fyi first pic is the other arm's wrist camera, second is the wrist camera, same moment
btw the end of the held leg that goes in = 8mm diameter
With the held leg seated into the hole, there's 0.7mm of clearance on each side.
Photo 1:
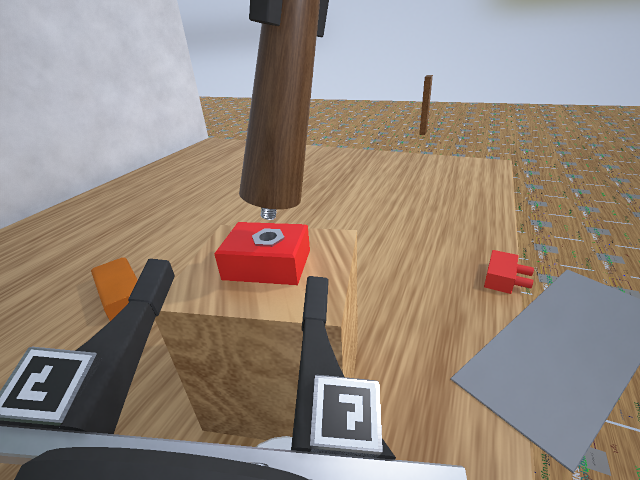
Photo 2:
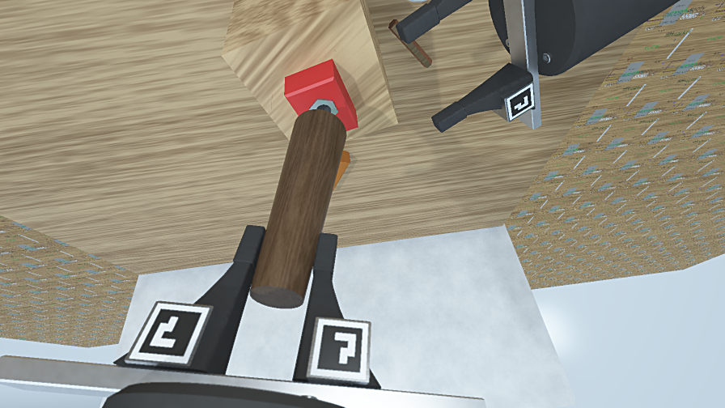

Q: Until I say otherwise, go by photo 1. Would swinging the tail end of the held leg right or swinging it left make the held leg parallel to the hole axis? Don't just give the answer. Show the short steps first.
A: Leading end at (268, 216)
50 mm back along its center line: (279, 115)
If it were straight, that would be at (252, 115)
The difference has a component of 27.2 px right
At about 2.29 px/mm, that's 27.2 / 2.29 = 11.9 mm
Its tail end leans asin(11.9 / 50) = 14° that way, so its leading end points left
Final answer: left

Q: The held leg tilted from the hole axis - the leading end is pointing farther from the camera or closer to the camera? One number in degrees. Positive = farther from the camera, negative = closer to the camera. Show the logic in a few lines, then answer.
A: If it were straight, the held leg would be seen about 63° from end-on
It's seen about 64° from end-on
Its tail end leans 64 - 63 = 1° farther from the camera, so its leading end points closer to the camera
Final answer: -1

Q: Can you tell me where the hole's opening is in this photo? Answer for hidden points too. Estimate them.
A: (267, 236)

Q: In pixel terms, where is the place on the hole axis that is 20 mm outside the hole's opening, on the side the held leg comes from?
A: (262, 202)

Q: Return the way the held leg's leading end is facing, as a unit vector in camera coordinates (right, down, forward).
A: [-0.17, 0.87, 0.47]

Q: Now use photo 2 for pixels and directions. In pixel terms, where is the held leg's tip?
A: (323, 121)

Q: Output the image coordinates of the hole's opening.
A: (323, 110)

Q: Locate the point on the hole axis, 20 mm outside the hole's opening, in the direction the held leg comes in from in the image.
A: (325, 133)

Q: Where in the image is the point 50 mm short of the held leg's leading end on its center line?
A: (308, 179)

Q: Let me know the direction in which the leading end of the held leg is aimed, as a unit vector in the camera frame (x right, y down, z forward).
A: [0.06, -0.75, 0.66]

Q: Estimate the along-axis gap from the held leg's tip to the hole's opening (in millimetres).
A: 11.7 mm

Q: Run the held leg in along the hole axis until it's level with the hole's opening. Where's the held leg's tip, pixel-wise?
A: (322, 108)

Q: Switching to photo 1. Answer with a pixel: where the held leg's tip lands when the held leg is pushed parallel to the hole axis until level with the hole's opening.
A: (271, 236)

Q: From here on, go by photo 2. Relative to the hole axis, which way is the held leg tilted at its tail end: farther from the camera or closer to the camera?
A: closer

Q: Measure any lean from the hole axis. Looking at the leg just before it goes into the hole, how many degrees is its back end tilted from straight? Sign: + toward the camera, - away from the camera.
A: +9°

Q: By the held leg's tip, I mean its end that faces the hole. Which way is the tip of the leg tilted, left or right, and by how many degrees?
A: Right, 10 degrees
